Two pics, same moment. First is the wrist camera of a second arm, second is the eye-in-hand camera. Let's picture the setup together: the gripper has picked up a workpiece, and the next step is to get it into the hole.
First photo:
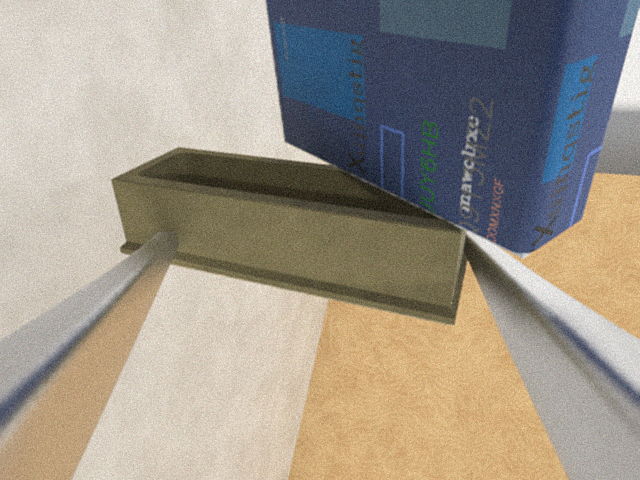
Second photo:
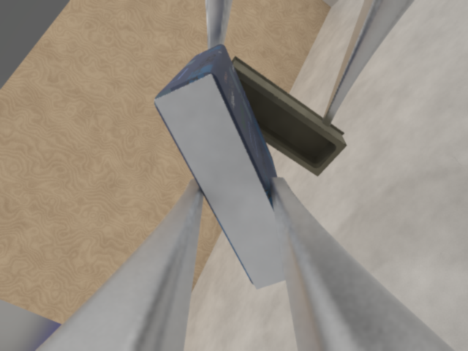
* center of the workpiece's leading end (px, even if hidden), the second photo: [235, 112]
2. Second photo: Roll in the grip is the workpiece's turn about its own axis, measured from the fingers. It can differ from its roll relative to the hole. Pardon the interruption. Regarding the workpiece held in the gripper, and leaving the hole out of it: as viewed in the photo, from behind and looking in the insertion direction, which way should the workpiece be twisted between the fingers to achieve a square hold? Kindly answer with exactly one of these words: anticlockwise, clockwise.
clockwise
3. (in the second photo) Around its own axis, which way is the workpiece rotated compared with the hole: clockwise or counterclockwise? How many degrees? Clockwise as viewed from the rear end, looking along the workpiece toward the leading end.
clockwise, 33 deg
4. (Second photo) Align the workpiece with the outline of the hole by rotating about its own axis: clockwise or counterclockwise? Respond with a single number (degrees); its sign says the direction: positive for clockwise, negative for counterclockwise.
-33
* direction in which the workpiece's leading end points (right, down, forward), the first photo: [0.09, 0.82, 0.56]
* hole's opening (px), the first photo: [288, 179]
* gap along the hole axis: 2.4 mm
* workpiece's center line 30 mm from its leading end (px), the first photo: [405, 46]
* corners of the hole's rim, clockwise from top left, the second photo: [234, 75], [338, 147], [317, 170], [216, 103]
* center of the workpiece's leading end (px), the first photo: [403, 173]
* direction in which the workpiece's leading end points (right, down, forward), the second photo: [0.00, -0.43, 0.90]
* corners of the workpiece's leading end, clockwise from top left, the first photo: [285, 142], [334, 125], [582, 221], [525, 259]
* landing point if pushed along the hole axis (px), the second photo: [235, 111]
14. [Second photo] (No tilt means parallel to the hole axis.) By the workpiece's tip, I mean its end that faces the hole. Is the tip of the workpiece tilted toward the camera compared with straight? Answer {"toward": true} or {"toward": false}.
{"toward": false}
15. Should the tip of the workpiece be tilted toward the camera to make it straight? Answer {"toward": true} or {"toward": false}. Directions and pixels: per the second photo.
{"toward": true}
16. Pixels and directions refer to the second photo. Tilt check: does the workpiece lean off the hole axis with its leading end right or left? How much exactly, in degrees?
left, 5 deg
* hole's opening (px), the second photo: [278, 125]
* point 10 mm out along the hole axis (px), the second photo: [278, 131]
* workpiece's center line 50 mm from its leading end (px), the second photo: [235, 138]
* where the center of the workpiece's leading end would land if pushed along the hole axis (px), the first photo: [402, 182]
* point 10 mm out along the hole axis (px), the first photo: [286, 142]
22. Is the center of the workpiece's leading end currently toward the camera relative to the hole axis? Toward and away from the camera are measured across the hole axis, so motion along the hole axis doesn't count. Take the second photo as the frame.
yes
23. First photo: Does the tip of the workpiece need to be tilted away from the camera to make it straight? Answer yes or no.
no
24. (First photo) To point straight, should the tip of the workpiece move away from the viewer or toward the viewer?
toward
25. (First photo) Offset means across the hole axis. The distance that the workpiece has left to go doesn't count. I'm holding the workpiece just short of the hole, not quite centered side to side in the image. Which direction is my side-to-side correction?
Leftward.
